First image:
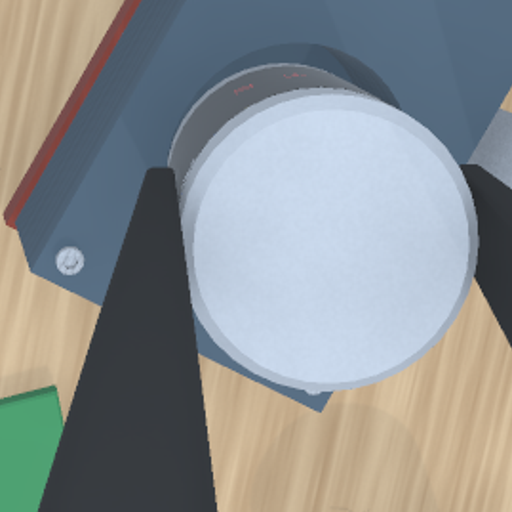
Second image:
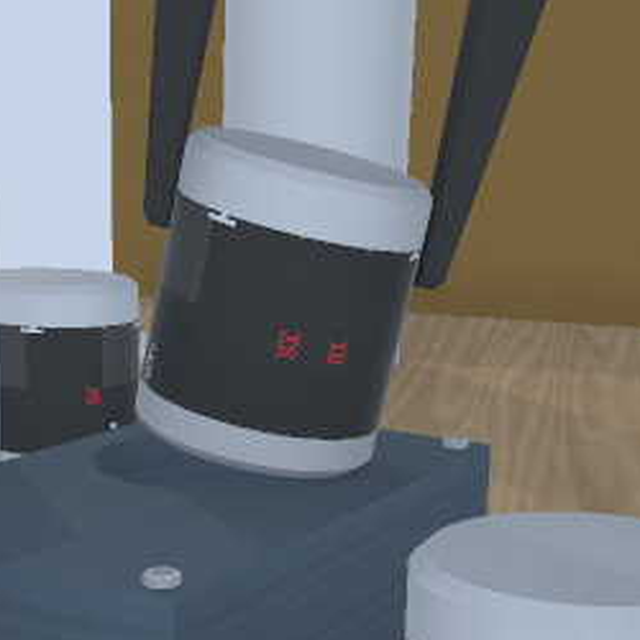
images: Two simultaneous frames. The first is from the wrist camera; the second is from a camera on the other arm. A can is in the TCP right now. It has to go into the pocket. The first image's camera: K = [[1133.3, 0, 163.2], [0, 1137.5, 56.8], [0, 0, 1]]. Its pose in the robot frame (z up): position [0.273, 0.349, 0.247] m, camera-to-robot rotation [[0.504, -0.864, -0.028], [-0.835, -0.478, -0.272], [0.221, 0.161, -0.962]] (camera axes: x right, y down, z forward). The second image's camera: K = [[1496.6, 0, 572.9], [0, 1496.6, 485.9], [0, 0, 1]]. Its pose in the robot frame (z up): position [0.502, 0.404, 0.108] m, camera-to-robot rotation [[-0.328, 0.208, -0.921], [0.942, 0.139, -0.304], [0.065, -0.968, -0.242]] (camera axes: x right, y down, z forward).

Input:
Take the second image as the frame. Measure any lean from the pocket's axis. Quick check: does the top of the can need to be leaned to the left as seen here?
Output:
Yes.

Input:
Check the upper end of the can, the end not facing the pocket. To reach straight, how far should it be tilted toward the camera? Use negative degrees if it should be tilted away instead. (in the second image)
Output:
-5°

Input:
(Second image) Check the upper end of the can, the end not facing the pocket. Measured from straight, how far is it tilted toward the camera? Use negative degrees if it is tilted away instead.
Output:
5°

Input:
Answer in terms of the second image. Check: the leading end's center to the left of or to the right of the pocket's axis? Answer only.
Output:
Right

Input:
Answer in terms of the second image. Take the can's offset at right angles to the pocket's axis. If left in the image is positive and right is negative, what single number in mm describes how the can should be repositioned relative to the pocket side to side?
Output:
+3.7 mm
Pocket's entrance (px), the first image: [291, 171]
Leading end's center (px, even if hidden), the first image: [280, 177]
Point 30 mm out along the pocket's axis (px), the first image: [349, 215]
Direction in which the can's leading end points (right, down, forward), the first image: [-0.04, -0.09, 1.00]
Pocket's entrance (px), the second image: [233, 459]
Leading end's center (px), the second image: [253, 437]
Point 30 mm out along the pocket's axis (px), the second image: [235, 301]
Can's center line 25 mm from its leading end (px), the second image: [281, 311]
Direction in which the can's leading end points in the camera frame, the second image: [-0.26, 0.93, 0.27]
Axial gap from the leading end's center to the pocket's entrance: 4.3 mm
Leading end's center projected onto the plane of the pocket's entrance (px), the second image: [253, 459]
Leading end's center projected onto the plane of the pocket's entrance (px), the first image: [273, 171]

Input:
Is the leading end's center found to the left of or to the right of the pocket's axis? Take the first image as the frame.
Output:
Left

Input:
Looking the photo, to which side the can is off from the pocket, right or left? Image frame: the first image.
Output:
Left
